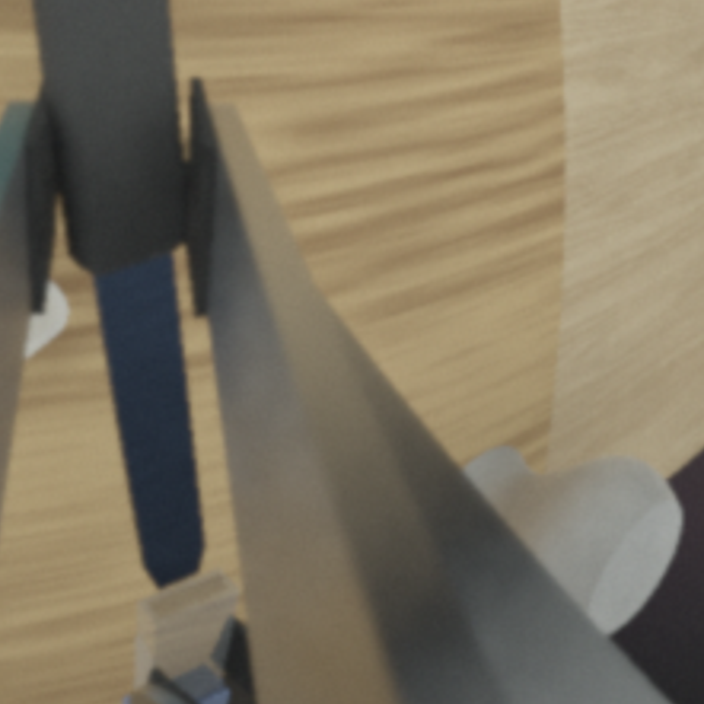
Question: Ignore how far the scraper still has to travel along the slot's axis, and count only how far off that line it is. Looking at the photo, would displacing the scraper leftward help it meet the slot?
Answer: No
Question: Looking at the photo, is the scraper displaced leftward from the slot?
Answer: Yes
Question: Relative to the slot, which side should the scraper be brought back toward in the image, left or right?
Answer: Right
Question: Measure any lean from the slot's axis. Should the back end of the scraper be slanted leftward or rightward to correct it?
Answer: It should be slanted rightward.
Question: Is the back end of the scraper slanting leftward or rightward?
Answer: It slants leftward.
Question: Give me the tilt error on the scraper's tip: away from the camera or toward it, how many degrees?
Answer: Toward the camera, 2°
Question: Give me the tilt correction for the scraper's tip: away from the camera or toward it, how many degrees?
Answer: Away from the camera, 2°
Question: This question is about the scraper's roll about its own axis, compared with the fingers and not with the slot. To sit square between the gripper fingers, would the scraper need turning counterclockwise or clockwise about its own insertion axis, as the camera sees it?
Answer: Clockwise
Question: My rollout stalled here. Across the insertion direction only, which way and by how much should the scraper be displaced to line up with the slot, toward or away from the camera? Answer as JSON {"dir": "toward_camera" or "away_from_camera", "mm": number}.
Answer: {"dir": "toward_camera", "mm": 2.8}
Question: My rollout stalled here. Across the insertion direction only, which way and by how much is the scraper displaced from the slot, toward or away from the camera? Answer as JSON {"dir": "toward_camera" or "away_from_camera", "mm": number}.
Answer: {"dir": "away_from_camera", "mm": 2.8}
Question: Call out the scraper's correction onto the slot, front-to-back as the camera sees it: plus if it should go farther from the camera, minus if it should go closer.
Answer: -2.8 mm
